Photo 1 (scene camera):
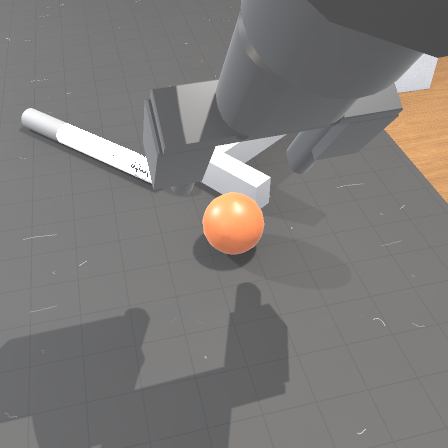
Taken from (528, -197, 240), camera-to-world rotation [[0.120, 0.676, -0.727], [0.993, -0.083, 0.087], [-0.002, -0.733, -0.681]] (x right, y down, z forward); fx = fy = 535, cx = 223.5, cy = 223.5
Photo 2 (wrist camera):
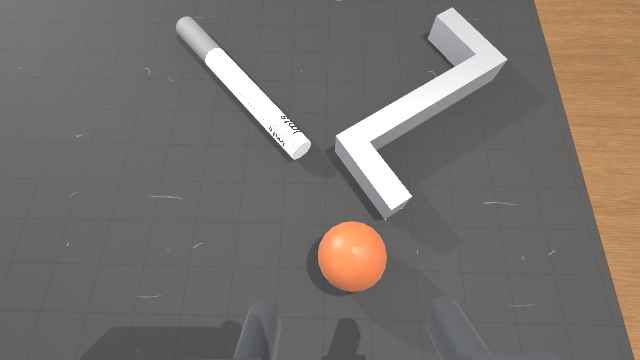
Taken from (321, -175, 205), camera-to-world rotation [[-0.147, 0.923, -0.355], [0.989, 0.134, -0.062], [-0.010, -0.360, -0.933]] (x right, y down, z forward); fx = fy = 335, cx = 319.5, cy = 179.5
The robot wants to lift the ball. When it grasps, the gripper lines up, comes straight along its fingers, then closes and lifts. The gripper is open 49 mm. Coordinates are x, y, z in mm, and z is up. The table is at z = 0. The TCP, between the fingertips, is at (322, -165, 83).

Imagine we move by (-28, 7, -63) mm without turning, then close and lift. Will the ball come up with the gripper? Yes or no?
Yes

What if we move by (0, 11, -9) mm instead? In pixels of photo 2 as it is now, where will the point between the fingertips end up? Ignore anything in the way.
(382, 322)

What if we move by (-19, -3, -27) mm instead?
(345, 268)

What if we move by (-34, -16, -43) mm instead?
(321, 236)

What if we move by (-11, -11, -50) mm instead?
(324, 286)

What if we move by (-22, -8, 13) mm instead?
(341, 242)

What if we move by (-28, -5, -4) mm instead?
(346, 237)

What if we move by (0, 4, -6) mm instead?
(363, 319)

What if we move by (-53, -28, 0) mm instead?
(297, 163)
